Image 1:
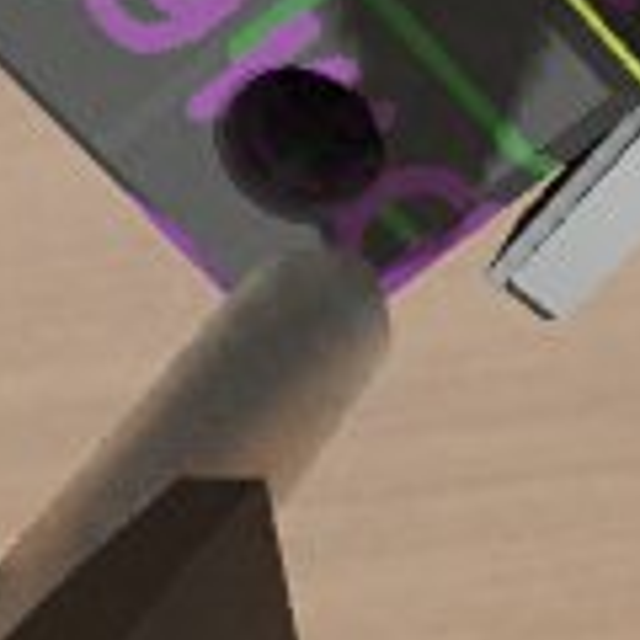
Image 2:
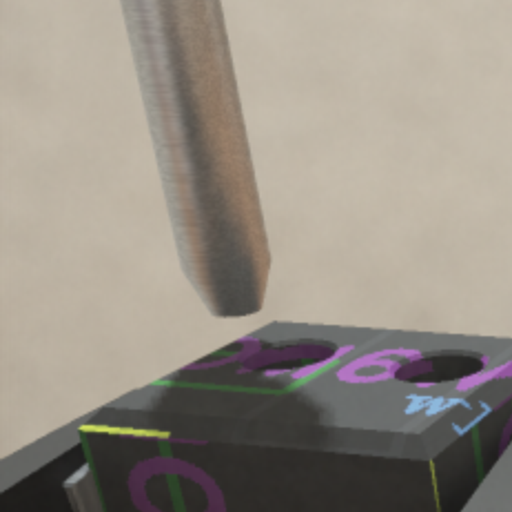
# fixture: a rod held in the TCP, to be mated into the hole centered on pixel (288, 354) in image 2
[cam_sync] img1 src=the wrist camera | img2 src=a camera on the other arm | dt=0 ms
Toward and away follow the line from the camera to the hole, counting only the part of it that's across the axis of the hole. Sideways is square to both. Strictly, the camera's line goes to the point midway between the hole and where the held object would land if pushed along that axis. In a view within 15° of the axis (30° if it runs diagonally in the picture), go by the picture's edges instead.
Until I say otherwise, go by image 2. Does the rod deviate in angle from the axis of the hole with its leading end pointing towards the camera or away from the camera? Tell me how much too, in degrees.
0 degrees
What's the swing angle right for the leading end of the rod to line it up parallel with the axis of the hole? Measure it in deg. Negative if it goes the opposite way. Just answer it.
0
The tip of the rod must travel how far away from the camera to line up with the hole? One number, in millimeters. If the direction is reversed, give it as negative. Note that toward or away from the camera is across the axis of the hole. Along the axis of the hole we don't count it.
-9
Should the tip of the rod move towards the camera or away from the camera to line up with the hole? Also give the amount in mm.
towards, 9 mm
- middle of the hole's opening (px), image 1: x=301, y=144
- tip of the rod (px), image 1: x=340, y=287
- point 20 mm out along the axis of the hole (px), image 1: x=214, y=240
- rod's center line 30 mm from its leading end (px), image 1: x=210, y=455
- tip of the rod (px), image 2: x=236, y=310
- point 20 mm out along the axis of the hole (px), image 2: x=260, y=214
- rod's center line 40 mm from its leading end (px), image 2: x=174, y=16
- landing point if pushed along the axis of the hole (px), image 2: x=243, y=341
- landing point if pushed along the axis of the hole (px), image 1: x=358, y=264
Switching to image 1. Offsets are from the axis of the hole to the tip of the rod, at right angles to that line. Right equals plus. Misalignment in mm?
3 mm
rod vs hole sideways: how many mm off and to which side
3 mm, right
